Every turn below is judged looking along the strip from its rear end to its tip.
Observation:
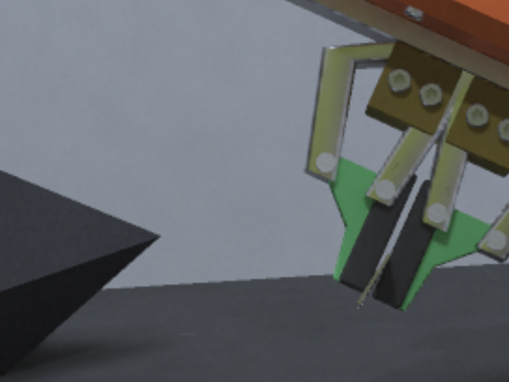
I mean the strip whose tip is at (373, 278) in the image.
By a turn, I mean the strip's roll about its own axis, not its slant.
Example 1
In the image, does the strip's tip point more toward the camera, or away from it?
Toward
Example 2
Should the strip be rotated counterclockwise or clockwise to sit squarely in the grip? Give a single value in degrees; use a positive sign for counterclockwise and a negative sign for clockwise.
-8
